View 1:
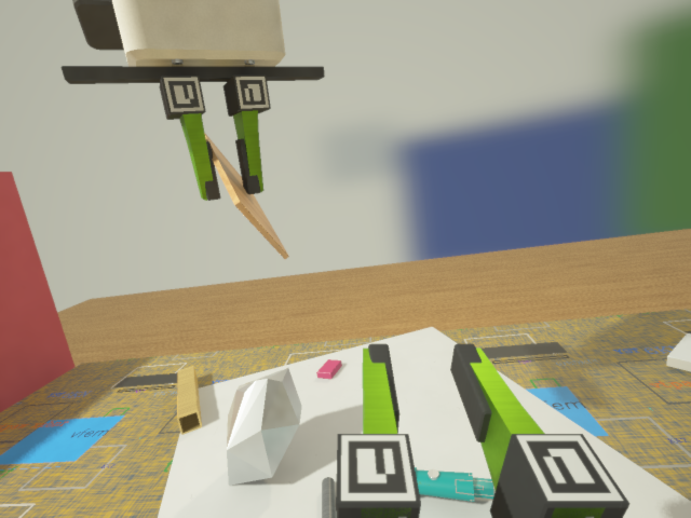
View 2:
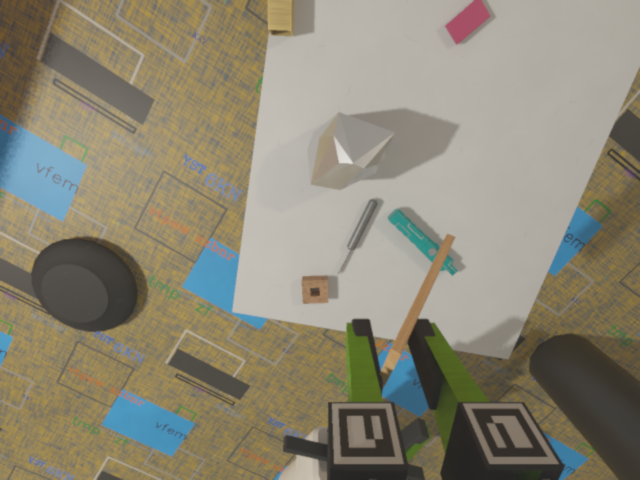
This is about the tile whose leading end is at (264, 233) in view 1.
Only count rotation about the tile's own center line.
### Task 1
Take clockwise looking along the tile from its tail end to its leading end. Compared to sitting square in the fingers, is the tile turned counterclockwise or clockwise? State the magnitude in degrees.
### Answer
Clockwise, 31.4 degrees
